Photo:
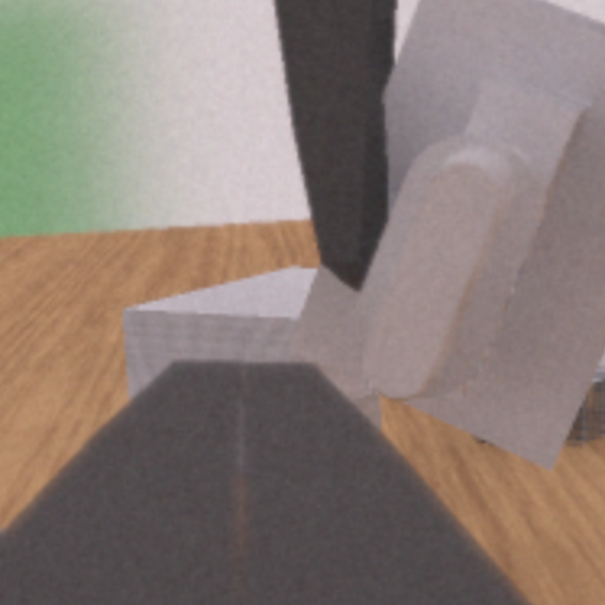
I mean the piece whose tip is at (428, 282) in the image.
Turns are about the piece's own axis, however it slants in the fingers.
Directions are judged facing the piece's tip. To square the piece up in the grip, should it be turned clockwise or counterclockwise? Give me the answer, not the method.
Counterclockwise
